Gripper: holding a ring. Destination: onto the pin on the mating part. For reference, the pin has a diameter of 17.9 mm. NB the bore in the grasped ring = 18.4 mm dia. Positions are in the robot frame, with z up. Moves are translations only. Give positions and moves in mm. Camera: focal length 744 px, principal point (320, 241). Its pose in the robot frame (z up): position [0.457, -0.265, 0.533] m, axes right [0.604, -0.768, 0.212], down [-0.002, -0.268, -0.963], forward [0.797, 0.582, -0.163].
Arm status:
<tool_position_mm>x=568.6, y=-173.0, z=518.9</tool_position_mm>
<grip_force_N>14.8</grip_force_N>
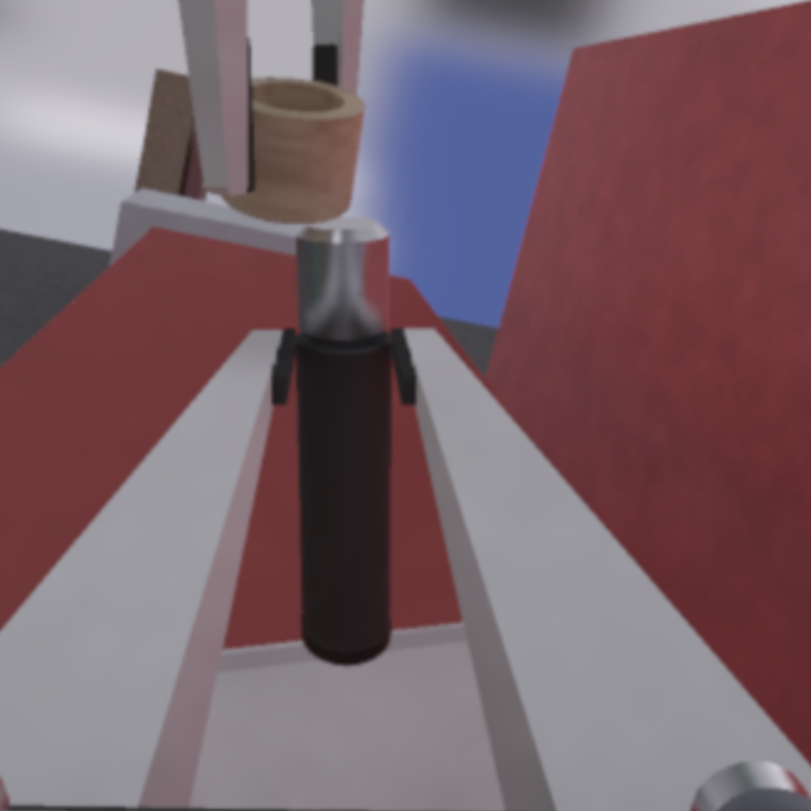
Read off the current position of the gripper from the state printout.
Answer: x=568.6, y=-173.0, z=518.9
